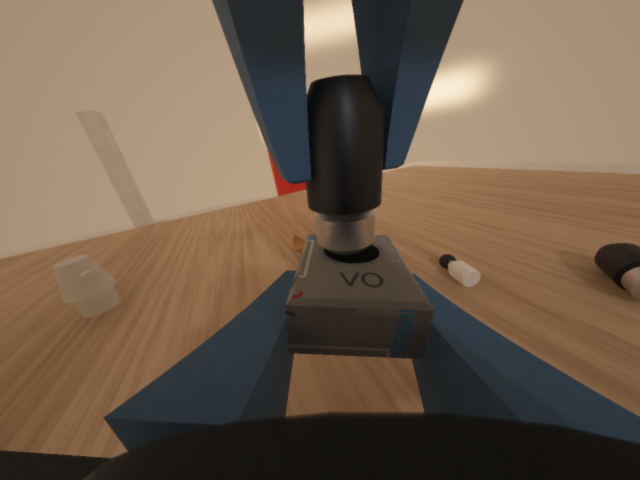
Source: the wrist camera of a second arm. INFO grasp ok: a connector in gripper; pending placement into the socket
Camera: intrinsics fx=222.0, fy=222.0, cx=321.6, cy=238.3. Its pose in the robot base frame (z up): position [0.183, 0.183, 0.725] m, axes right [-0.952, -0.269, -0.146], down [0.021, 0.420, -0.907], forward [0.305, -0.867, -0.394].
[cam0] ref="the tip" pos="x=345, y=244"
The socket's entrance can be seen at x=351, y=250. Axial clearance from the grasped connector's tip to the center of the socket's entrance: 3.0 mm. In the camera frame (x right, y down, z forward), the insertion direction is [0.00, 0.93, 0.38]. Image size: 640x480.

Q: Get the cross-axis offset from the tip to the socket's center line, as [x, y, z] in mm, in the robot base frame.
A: [-1.4, -2.8, -0.4]

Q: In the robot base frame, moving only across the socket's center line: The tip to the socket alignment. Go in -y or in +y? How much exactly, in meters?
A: -y, 0.0028 m

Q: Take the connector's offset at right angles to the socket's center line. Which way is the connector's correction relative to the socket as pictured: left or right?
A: Right

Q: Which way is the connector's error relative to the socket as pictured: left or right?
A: Left

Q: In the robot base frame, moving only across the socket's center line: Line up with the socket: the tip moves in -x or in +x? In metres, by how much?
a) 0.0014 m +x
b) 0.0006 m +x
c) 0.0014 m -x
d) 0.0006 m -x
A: c

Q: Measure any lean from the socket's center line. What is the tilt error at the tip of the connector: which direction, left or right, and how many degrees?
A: Right, 4°

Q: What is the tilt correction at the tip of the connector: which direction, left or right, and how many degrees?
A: Left, 4°

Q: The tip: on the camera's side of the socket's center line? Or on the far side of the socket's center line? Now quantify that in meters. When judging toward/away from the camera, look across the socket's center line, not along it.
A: Camera's side, 0.0026 m

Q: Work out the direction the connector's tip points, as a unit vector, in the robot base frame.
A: [0.08, -0.03, -1.00]

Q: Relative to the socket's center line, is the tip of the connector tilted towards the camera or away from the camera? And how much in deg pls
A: Away, 5°

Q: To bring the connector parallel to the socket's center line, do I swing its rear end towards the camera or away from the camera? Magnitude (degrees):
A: Away, 5°

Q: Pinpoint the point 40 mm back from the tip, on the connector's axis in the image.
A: x=340, y=97

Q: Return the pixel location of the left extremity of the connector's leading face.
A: x=326, y=245

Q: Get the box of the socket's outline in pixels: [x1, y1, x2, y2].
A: [323, 239, 379, 263]

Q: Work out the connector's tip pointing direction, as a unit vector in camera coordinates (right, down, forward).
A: [0.08, 0.89, 0.44]

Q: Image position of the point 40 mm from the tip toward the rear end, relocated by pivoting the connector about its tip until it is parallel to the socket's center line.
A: x=352, y=98

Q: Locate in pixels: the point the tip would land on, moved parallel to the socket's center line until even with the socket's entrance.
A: x=345, y=253

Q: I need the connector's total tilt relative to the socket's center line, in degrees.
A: 6°
